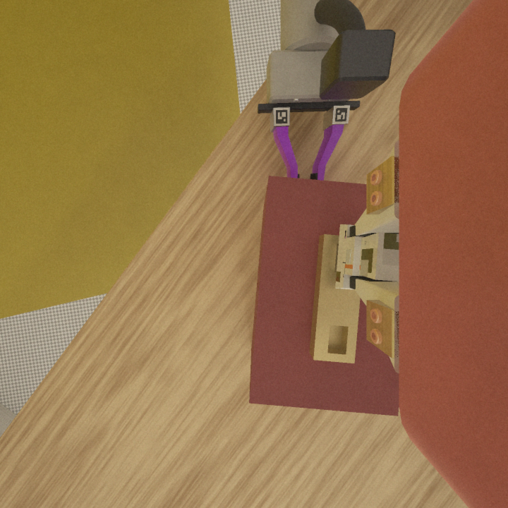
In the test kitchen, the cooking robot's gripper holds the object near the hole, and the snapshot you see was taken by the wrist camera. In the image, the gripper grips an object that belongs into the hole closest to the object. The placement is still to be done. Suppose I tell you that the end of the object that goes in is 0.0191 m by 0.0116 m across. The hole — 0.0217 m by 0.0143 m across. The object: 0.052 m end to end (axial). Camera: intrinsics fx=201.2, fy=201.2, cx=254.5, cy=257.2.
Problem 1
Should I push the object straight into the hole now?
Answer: No. Shift the object 1.0 mm toward the bottom of the picture. Then guide it straight in.
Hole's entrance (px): (345, 258)
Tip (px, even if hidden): (344, 257)
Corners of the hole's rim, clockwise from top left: (337, 243), (355, 245), (353, 273), (334, 271)
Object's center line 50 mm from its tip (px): (388, 257)
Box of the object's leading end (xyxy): [336, 244, 352, 269]
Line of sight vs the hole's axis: 24.1°
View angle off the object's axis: 24.1°
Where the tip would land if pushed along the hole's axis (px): (344, 257)
